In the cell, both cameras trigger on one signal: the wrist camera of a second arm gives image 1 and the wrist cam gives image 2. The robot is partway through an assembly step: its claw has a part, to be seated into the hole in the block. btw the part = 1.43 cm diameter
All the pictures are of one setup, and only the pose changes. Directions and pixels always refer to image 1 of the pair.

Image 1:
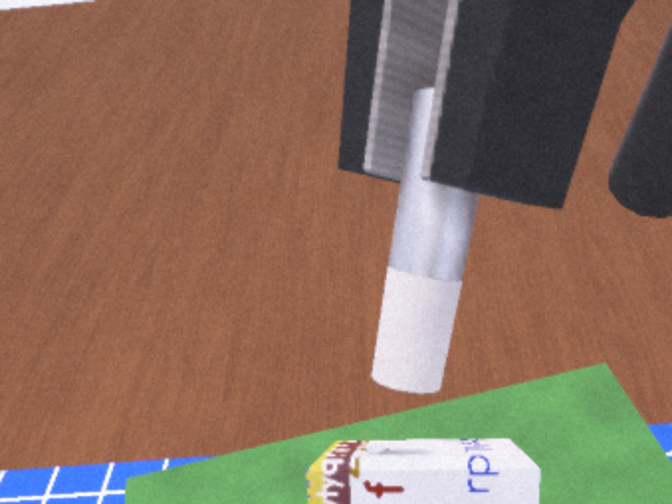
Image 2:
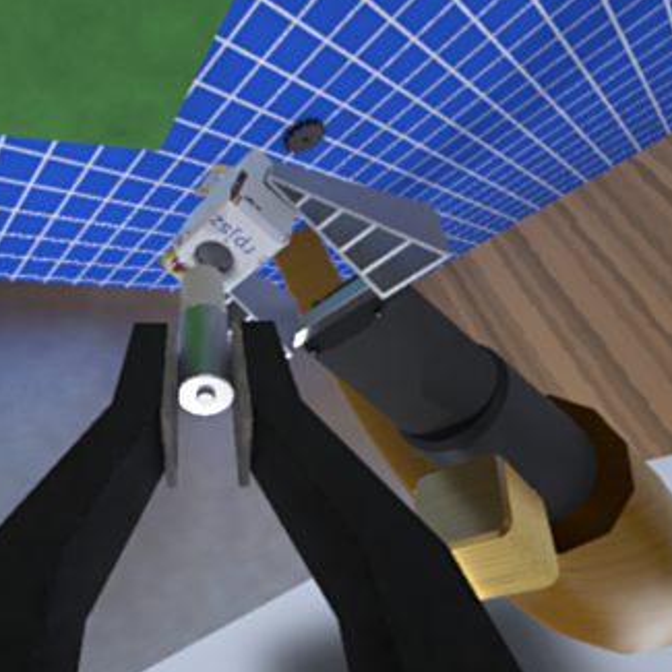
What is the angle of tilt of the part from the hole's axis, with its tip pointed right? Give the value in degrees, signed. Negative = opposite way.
-11

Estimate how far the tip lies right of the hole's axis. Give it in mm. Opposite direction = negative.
0.0
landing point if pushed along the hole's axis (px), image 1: (406, 447)

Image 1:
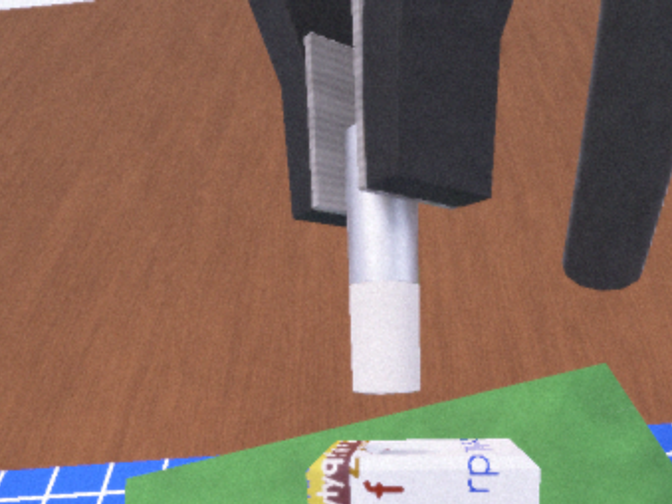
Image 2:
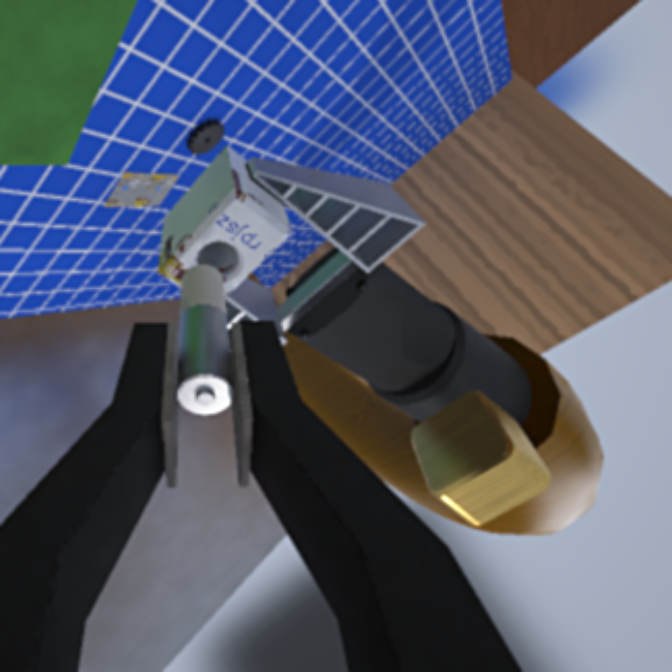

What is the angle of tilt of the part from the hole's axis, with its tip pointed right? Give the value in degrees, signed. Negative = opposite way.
0

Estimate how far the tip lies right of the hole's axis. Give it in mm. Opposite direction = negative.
-4.1
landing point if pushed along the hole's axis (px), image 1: (388, 444)

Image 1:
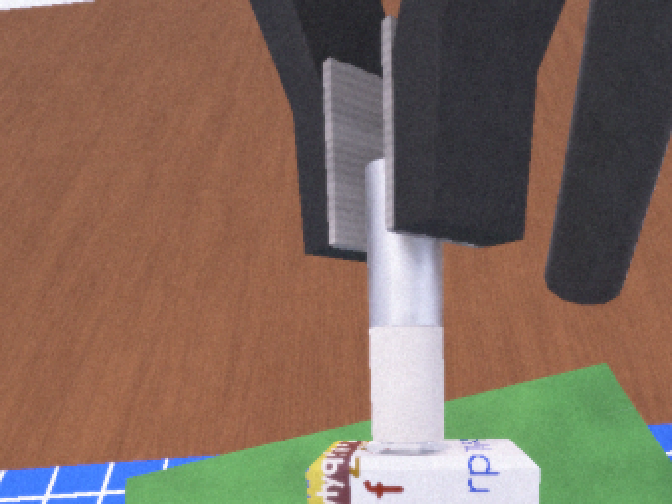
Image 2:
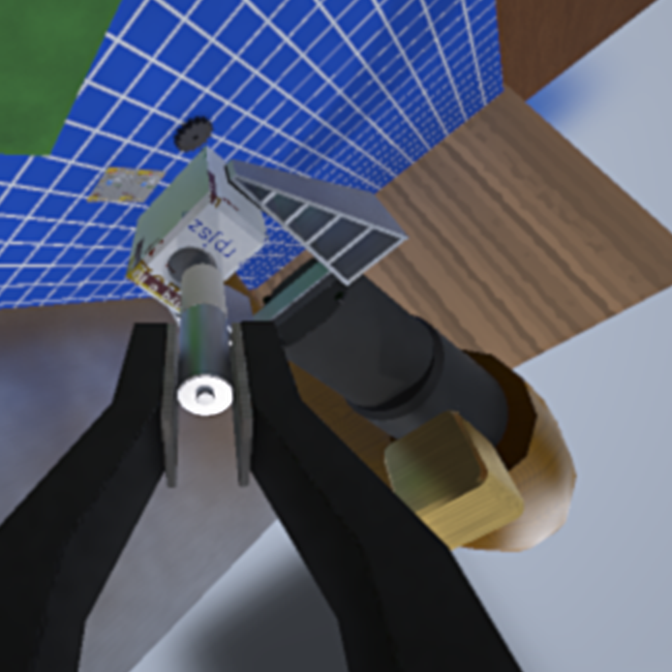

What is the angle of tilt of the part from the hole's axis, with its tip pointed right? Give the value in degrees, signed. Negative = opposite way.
0

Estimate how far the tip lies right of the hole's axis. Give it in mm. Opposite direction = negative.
0.3
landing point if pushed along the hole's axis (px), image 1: (408, 451)
